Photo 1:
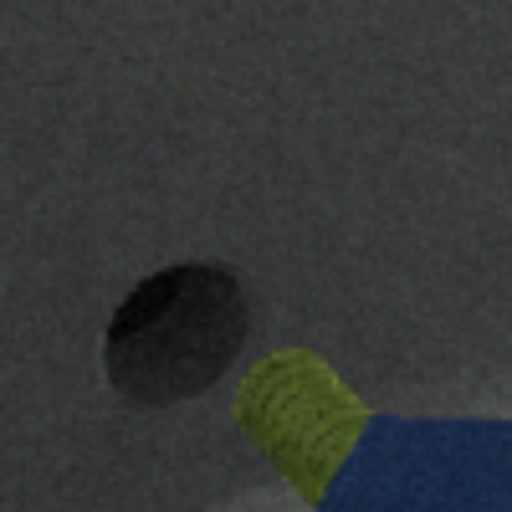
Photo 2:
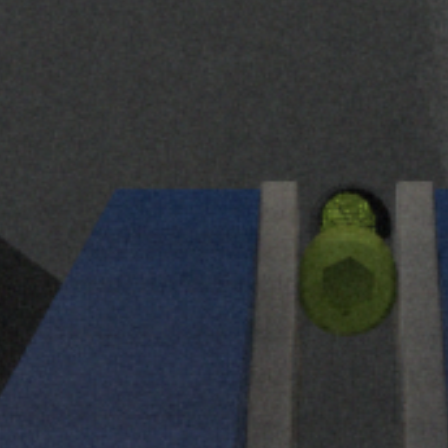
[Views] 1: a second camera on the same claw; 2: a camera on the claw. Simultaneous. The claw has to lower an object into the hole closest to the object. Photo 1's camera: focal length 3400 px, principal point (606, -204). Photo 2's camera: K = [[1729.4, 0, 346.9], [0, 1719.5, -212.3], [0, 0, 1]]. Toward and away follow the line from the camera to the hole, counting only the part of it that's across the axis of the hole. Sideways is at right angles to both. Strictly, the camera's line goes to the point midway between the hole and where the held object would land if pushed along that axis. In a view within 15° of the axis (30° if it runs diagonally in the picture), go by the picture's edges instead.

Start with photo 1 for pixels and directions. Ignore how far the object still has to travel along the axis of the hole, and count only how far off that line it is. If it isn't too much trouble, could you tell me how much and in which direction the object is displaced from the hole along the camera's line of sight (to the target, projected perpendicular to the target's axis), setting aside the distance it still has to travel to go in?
0.7 mm away from the camera

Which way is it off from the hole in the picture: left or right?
Right

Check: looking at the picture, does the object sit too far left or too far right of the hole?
Too far right

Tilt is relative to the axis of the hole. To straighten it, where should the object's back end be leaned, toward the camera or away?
It should be leaned toward the camera.
